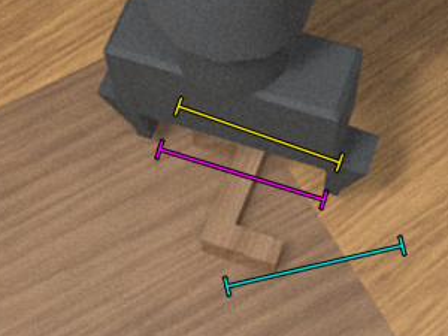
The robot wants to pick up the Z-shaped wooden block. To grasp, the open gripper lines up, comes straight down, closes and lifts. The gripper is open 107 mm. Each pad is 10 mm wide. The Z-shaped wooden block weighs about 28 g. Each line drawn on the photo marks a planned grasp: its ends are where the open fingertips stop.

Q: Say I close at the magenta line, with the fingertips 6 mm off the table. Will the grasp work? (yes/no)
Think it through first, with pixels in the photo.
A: Open fingertips: [159, 149] and [323, 199]
Way in: clear.
The fingers overlap it by 15 mm from their tips.
Width at the pads: 15 mm
Once gripped, the pads press on it head-on.
Weight: about 28 g
Center of mass: [237, 191], 13 mm horizontally from the middle of where it's gripped
The pads can hold that.
Answer: yes
